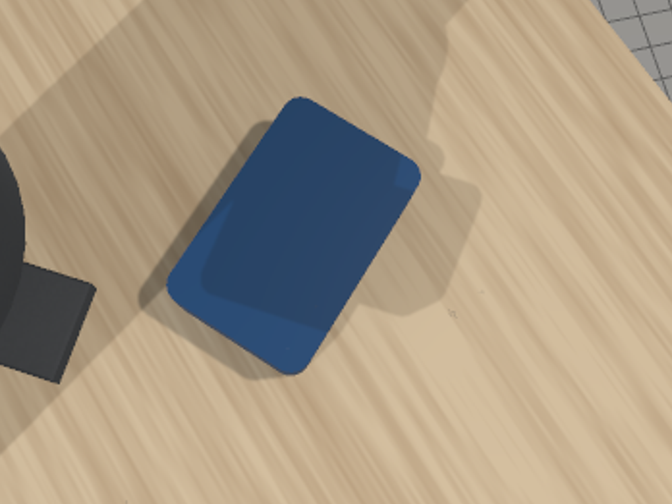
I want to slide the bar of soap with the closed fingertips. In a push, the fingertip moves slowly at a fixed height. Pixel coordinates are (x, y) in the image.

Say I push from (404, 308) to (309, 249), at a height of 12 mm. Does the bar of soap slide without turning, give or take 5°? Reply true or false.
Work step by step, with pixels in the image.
In the image, it goes mostly left.
The center of mass is at (295, 236).
The push's line passes through the center of mass.
Pushing left, through the center of mass, slides it with almost no turn.
Answer: true
